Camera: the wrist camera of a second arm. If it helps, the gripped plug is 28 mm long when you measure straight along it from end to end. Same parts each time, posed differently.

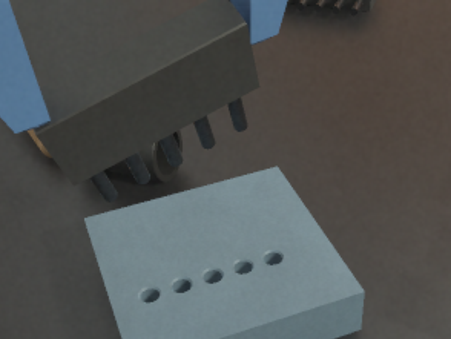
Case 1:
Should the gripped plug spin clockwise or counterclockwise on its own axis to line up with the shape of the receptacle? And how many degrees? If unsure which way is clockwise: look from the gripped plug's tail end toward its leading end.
5° clockwise
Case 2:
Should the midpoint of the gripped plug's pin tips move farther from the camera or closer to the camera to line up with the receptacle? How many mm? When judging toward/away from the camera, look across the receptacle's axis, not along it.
6.6 mm closer
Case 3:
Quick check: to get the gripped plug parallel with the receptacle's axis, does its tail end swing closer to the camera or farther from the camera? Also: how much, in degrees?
19° farther
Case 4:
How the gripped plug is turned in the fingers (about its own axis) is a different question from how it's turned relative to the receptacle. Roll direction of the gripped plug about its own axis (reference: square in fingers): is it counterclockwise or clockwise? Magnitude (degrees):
5° clockwise
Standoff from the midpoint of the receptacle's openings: 28.5 mm

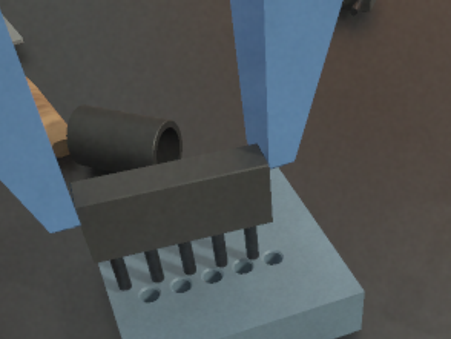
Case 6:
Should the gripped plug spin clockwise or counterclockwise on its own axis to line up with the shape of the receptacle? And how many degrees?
4° counterclockwise
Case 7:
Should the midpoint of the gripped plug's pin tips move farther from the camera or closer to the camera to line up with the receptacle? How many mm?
1.2 mm closer
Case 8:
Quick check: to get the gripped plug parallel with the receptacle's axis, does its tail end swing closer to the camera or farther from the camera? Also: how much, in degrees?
0°
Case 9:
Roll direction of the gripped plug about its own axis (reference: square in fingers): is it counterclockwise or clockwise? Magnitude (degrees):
7° clockwise
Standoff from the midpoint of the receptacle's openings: 1.6 mm

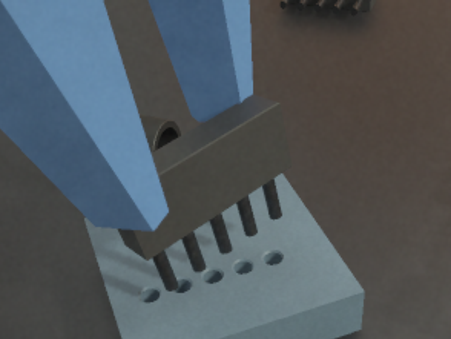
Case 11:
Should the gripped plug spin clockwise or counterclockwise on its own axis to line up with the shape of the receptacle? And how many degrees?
20° clockwise
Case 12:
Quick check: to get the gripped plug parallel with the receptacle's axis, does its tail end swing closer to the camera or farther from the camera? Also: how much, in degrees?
6° closer
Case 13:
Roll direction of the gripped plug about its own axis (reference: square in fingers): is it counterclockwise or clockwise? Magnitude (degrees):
27° clockwise
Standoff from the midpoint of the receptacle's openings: 8.0 mm

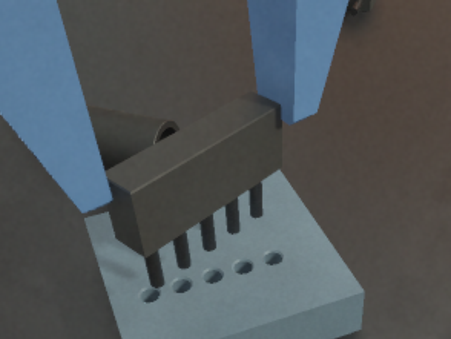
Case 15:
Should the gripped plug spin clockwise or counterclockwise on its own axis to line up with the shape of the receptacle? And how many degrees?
27° clockwise
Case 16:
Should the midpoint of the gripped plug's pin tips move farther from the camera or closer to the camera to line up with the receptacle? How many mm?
2.1 mm farther
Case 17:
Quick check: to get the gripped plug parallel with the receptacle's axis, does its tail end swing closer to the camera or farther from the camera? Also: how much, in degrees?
0°
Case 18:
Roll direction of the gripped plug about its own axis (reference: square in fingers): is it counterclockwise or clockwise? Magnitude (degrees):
13° counterclockwise
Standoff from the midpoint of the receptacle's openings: 10.8 mm

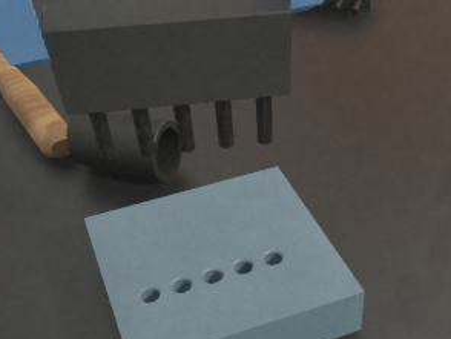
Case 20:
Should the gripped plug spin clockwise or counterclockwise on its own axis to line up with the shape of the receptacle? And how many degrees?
13° counterclockwise
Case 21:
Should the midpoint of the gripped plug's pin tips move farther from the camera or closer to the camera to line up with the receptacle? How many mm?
2.2 mm closer
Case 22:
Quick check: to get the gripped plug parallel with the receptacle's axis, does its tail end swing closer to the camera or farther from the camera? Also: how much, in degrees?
5° farther
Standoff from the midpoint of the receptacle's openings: 33.8 mm

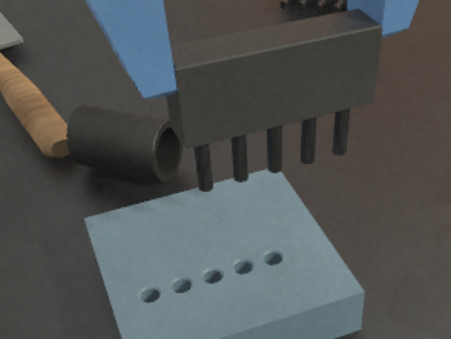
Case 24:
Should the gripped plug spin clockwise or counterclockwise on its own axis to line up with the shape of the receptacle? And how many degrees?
3° clockwise
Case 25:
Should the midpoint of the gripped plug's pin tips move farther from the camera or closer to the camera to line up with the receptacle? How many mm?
3.7 mm closer
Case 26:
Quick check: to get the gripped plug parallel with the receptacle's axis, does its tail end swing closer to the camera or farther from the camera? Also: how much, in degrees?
1° closer
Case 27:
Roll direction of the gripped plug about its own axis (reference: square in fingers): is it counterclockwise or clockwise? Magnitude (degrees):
0°
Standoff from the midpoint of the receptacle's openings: 25.7 mm

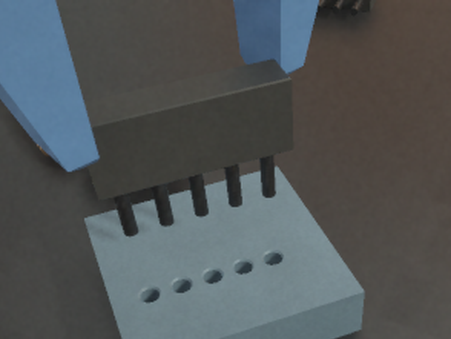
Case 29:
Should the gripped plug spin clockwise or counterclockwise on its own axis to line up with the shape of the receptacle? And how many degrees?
0°
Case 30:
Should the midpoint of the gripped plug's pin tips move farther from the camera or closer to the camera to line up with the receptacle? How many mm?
0.1 mm farther
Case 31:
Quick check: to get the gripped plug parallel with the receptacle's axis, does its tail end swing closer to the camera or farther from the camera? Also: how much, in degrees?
0°
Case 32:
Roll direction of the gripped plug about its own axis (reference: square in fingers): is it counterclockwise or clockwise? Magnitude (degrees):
18° clockwise
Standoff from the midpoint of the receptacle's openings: 19.1 mm

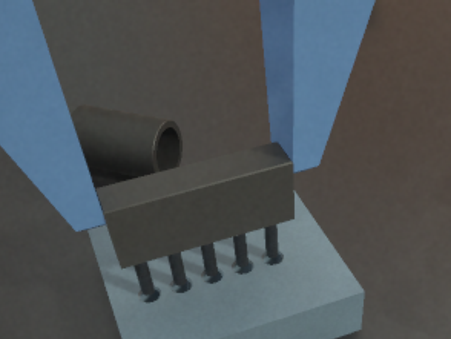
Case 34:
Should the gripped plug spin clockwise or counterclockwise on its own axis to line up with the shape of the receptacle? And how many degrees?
0°
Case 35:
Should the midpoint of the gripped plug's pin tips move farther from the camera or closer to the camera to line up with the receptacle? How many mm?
0.0 mm
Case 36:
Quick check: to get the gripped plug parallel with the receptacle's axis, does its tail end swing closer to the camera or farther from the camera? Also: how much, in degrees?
0°
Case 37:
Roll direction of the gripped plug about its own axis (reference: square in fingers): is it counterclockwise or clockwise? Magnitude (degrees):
0°
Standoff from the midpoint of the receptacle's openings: 1.1 mm
